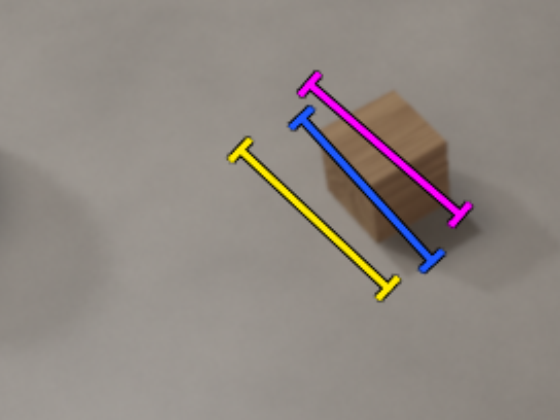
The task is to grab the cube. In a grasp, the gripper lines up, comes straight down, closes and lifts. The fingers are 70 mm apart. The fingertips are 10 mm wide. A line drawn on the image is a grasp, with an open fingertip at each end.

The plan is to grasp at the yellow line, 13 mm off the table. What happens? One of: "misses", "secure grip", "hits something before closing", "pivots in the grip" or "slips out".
misses
